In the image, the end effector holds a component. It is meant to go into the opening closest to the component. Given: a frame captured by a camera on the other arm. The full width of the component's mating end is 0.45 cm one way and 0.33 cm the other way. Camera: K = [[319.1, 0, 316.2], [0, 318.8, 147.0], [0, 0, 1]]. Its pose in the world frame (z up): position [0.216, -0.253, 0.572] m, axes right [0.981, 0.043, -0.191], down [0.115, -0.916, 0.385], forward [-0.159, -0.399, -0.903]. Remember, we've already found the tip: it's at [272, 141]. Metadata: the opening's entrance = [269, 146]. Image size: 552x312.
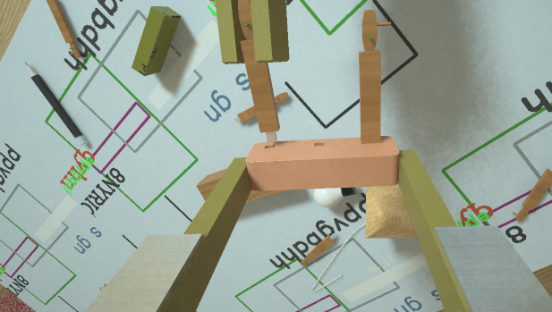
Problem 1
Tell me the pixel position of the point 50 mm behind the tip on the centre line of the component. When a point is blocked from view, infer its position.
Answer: [252, 40]

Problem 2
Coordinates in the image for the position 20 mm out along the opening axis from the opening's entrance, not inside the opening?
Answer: [264, 109]

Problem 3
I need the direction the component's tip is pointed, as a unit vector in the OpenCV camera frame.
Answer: [0.12, 0.89, 0.43]

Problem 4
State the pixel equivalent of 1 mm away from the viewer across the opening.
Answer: 0.7

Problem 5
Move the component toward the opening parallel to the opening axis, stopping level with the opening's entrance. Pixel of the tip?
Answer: [273, 145]

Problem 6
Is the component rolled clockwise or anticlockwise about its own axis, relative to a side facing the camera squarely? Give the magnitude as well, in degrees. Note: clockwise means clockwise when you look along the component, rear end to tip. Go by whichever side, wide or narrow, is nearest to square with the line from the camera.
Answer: Can't tell exactly from this view: somewhere between 24.0° clockwise and 30.0° anticlockwise. A closer look or another angle would help.

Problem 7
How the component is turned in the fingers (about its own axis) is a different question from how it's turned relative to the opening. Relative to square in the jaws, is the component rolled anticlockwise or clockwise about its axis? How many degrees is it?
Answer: Unclear from this view: somewhere between 4.0° clockwise and 50.0° anticlockwise. I'd look again from closer, or from another side.

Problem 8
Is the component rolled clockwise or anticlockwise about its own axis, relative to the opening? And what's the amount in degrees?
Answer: Hard to tell from this view: probably between 42.0° clockwise and 12.0° anticlockwise. I'd look again from closer, or from another side.

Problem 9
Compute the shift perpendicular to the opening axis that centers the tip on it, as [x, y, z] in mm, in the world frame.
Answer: [-1.6, -0.2, 1.0]

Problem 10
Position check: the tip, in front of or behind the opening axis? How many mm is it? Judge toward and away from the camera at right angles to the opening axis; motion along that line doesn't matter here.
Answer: 0 mm

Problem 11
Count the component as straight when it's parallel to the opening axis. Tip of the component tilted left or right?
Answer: Right

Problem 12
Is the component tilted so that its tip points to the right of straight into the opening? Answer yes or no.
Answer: yes

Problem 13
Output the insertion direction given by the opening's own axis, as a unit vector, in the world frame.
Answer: [0.12, -0.99, -0.02]

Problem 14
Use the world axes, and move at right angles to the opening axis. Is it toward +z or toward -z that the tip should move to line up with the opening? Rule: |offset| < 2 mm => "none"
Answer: none

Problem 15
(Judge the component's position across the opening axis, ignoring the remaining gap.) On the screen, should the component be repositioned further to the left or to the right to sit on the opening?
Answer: It should be repositioned further to the left.

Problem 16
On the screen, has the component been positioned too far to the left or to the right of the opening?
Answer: It has been positioned too far to the right.

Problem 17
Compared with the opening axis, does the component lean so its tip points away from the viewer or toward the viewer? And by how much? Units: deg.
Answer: away, 1.5°
